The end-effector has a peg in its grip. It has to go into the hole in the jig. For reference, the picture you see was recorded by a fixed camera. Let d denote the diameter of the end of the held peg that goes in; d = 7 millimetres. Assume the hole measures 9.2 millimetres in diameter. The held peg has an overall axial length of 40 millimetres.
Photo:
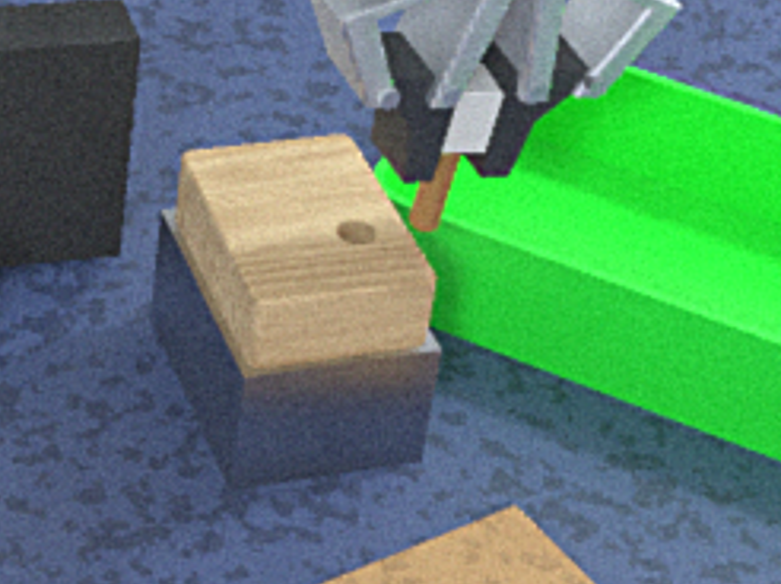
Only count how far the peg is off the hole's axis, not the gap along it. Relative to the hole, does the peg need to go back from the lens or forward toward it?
Forward toward the lens, 2.7 mm.

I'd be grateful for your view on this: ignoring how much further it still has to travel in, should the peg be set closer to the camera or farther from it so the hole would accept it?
closer

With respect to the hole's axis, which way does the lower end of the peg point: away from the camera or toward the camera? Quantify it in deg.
Toward, 2°
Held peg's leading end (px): (422, 224)
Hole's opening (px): (356, 232)
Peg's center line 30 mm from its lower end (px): (457, 116)
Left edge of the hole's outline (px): (336, 228)
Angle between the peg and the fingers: 0°
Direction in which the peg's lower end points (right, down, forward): [-0.22, 0.85, 0.47]
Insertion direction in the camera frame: [-0.10, 0.86, 0.49]
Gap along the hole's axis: 3.1 mm
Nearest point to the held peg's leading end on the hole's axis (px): (358, 221)
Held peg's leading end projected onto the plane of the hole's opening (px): (420, 235)
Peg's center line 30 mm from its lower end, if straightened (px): (440, 114)
